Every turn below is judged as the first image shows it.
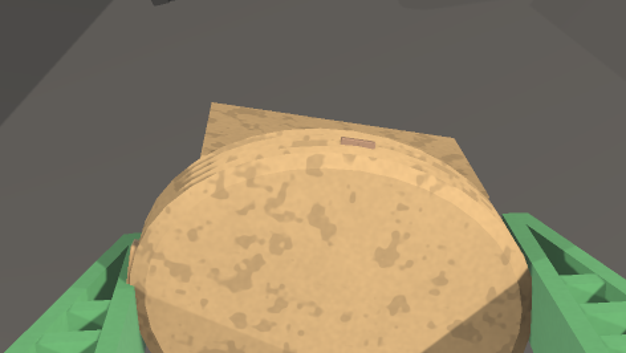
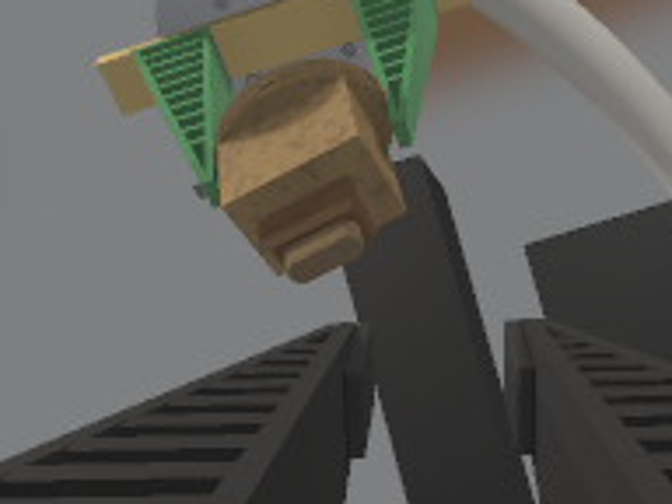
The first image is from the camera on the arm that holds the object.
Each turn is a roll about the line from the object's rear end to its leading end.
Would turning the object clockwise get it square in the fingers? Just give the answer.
No
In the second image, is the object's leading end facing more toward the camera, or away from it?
Toward
